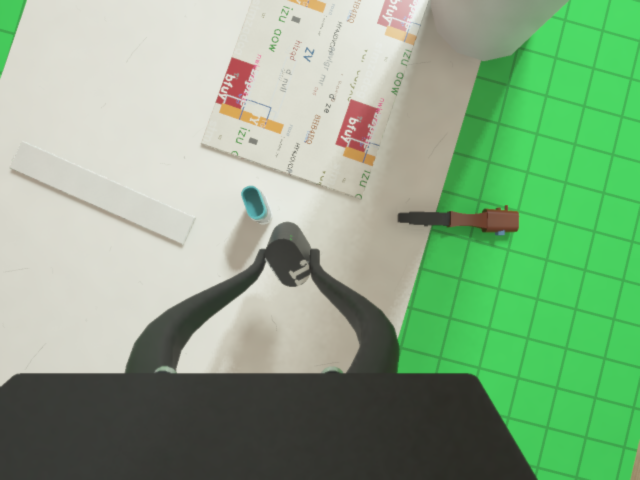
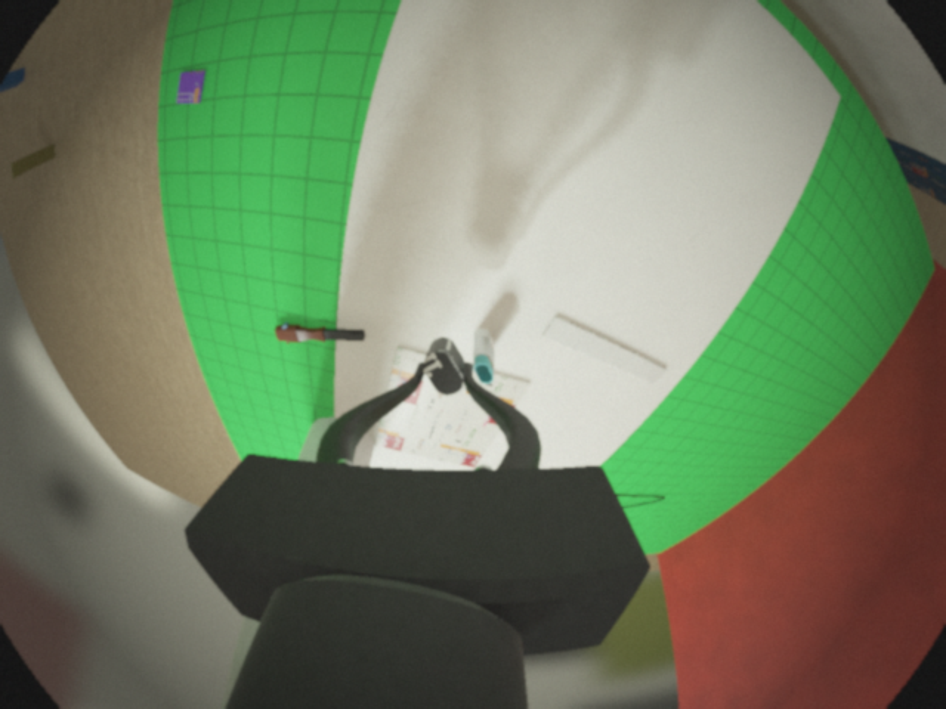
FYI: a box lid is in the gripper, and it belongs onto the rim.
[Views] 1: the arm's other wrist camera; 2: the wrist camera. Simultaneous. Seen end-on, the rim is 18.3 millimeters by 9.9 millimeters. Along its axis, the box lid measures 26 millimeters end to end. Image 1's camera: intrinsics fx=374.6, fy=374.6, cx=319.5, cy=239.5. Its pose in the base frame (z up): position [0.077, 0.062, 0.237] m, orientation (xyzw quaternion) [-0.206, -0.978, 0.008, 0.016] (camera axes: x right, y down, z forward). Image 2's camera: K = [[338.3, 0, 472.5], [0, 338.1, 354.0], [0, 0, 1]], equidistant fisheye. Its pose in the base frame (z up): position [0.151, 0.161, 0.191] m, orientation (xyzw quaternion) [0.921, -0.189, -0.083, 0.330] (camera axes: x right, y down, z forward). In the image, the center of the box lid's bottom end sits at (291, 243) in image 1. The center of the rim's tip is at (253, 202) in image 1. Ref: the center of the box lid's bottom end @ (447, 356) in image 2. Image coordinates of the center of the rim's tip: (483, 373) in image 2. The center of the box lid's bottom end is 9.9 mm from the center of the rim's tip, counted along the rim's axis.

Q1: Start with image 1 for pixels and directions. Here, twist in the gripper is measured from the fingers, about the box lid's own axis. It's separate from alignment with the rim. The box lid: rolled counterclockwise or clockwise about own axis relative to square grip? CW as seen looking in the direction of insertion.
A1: Counterclockwise
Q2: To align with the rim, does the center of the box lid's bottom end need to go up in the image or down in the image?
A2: Up
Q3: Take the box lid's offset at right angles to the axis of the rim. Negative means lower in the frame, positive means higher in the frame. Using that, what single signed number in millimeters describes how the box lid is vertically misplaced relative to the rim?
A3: -22 mm
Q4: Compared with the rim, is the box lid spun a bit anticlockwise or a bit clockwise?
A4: anticlockwise
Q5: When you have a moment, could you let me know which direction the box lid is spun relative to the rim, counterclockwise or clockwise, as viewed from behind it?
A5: Counterclockwise
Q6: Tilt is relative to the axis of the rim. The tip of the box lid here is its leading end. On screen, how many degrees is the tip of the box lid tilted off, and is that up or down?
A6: 21°, up
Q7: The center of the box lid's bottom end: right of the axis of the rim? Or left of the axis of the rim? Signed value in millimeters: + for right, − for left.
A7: 21
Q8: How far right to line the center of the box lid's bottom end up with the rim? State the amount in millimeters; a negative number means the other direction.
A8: -21
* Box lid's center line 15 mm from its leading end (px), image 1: (289, 254)
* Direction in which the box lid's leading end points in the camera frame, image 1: [0.00, -0.33, 0.94]
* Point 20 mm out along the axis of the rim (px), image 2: (483, 397)
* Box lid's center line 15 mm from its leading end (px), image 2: (445, 365)
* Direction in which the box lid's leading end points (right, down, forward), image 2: [0.00, -0.33, 0.94]
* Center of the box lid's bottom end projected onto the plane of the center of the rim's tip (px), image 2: (448, 345)
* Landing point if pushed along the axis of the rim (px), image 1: (292, 243)
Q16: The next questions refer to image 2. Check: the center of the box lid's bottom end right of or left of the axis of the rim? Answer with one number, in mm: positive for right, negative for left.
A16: -23
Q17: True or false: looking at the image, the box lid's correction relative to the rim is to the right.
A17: True
